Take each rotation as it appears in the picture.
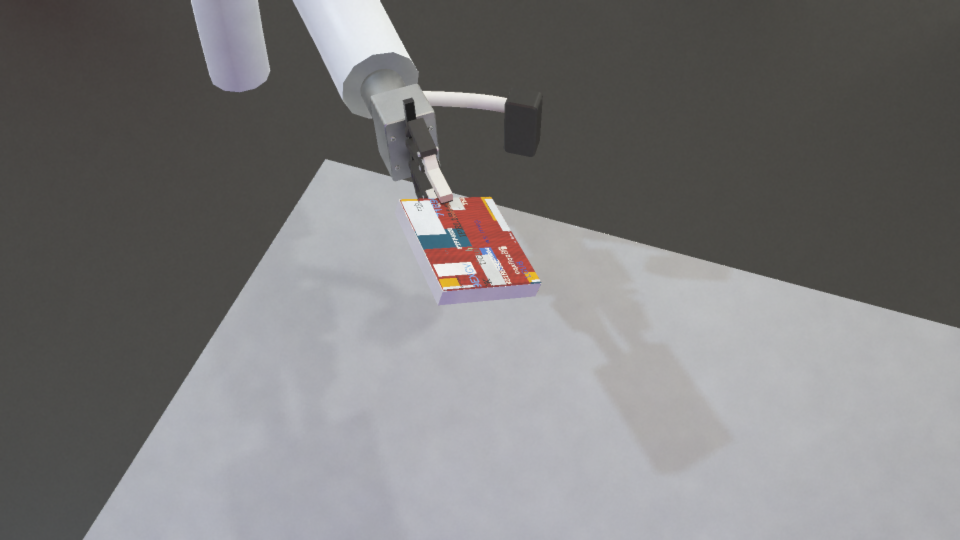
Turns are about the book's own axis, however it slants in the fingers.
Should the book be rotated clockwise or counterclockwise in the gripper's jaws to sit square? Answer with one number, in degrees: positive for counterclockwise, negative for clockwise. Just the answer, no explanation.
20
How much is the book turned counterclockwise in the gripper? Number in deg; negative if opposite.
-20
